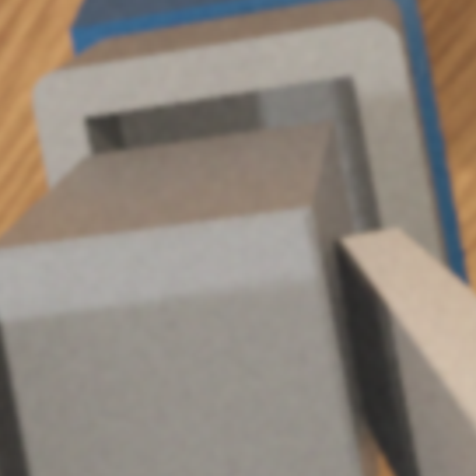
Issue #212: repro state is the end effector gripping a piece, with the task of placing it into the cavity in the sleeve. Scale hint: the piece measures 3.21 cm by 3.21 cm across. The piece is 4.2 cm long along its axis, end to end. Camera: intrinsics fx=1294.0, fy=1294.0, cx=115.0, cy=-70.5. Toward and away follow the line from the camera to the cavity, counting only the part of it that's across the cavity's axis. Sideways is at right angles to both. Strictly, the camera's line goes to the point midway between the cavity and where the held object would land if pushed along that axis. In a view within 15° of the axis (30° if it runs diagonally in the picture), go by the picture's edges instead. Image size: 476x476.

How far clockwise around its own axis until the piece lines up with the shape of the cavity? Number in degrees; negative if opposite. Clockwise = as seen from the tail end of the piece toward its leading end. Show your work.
Across its leading end, its midline runs from [114, 276] to [352, 246]
Matched to the cavity, that would run from [114, 276] to [352, 246]
So it's rolled about 0°
So: 0
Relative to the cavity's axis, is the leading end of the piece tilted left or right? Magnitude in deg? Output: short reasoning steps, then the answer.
Leading end at [230, 262]
30 mm back along its center line: [193, 350]
If it were straight, that would be at [193, 350]
The difference has a component of 0.0 px right
At about 9.85 px/mm, that's 0.0 / 9.85 = 0.0 mm
Its tail end leans asin(0.0 / 30) = 0° that way
So: 0 degrees
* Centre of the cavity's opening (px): [241, 231]
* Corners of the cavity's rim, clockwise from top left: [83, 116], [353, 74], [406, 351], [134, 381]
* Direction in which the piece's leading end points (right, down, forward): [0.21, -0.05, 0.98]
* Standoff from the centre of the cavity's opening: 7.5 mm
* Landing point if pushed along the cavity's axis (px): [238, 244]
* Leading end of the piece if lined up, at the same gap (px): [233, 248]
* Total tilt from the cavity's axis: 0 degrees
